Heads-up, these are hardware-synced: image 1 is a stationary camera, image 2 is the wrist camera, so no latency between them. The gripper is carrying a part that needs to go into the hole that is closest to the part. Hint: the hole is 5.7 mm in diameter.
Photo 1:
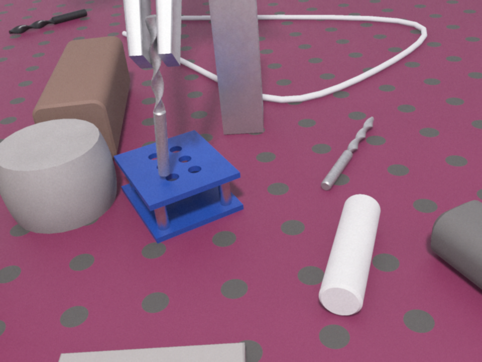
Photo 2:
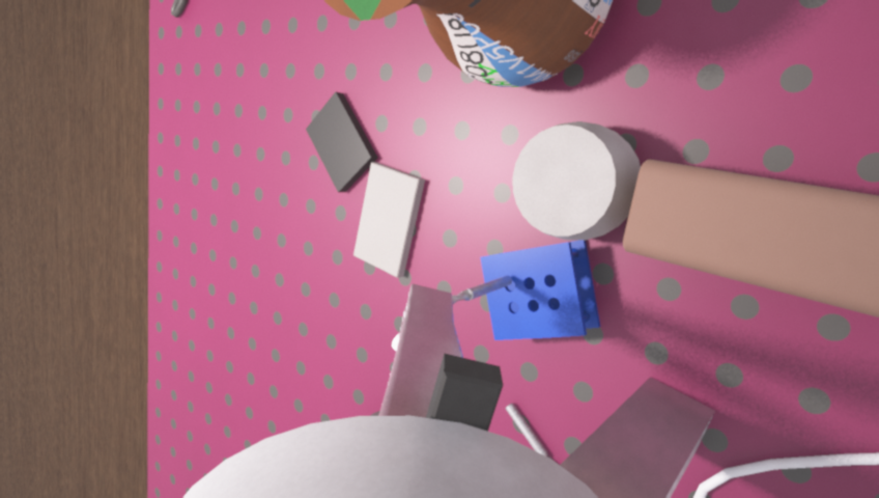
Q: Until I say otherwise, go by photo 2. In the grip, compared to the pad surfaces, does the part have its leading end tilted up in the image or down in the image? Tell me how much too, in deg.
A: 6 degrees up
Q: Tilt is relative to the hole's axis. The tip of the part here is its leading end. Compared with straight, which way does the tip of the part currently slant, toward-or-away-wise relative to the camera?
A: Toward the camera
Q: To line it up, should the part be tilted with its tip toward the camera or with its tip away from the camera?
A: Tilt it 6° with its tip away from the camera.
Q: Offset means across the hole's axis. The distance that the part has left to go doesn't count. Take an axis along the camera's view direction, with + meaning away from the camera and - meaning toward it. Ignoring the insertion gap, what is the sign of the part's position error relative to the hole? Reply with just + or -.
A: -
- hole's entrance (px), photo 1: (172, 177)
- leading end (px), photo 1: (164, 174)
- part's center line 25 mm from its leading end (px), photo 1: (160, 120)
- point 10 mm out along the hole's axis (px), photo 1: (168, 156)
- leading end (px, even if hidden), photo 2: (508, 280)
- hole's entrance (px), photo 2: (509, 285)
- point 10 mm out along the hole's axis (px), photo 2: (498, 289)
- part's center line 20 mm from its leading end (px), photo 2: (481, 289)
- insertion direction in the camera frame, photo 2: [0.59, -0.09, 0.80]
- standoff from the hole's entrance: 2 mm
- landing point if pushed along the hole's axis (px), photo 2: (510, 279)
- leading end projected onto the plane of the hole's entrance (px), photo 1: (165, 178)
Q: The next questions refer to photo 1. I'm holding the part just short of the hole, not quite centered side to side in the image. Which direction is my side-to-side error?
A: Leftward.
